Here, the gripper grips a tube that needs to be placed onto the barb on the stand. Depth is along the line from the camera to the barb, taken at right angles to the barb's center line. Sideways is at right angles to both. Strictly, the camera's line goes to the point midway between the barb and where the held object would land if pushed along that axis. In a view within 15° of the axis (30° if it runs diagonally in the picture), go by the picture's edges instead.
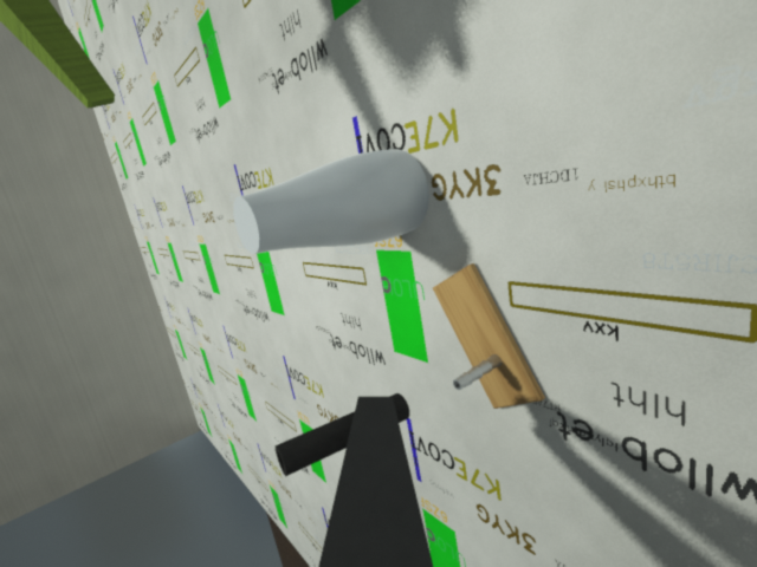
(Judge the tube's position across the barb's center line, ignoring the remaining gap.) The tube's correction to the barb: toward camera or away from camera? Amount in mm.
Toward camera, 4 mm.
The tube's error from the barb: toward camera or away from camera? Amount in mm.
Away from camera, 4 mm.
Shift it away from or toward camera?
Toward
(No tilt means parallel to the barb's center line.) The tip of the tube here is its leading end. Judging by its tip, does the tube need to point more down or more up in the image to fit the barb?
up
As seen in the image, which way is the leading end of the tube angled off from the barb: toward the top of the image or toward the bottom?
bottom
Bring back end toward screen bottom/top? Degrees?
Toward screen bottom, 6°
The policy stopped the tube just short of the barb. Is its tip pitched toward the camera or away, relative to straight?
Its tip is pitched toward the camera.
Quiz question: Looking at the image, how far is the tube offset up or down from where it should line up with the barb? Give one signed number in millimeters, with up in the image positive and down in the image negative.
+4 mm
